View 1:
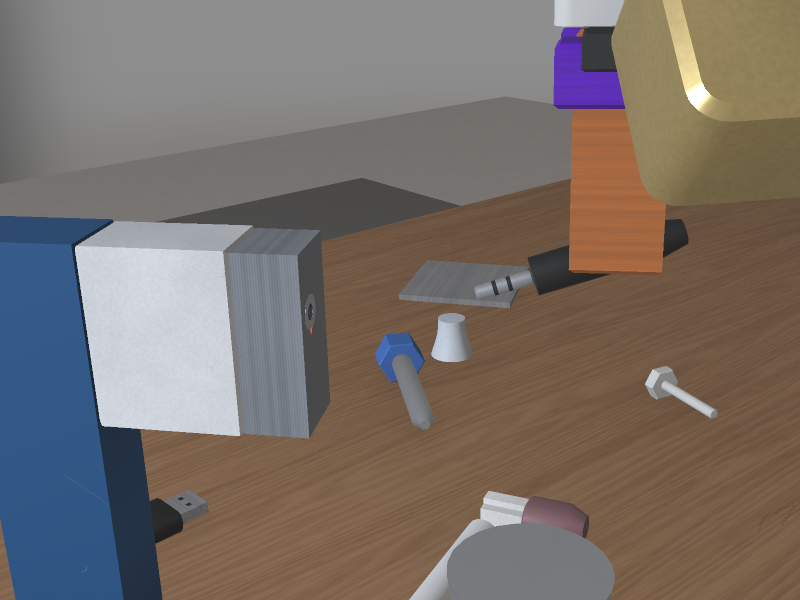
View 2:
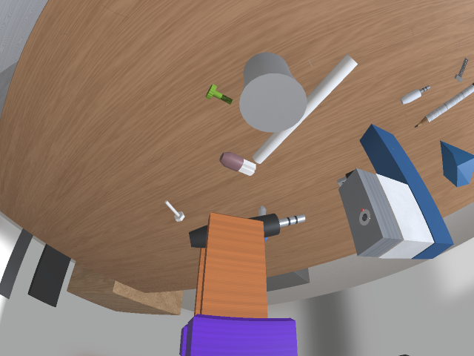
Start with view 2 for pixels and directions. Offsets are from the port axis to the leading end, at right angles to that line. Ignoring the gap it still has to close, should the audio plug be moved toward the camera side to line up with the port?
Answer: No

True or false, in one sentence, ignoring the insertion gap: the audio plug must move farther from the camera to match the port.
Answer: True, it must move farther from the camera.

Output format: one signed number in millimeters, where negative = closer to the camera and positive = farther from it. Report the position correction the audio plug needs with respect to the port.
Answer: 4

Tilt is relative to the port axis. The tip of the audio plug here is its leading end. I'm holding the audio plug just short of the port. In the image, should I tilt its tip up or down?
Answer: Down

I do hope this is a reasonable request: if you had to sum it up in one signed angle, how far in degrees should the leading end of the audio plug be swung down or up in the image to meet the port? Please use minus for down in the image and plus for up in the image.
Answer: -20°

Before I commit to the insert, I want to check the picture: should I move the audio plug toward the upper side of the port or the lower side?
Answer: Move it toward the upper side in the picture.
